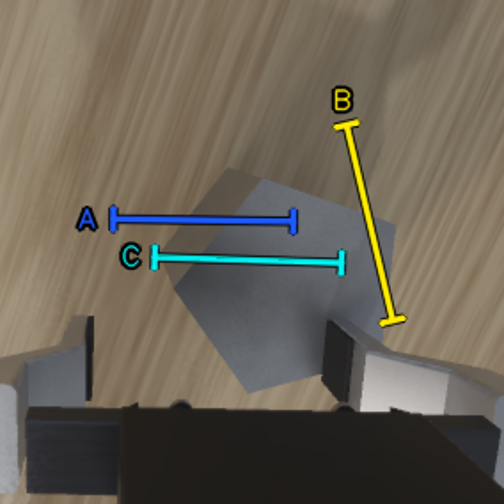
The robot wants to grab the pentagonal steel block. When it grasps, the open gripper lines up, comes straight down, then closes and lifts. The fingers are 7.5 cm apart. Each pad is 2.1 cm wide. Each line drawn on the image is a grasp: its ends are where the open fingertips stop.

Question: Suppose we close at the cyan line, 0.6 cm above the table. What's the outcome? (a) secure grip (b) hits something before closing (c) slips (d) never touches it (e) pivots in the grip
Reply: a
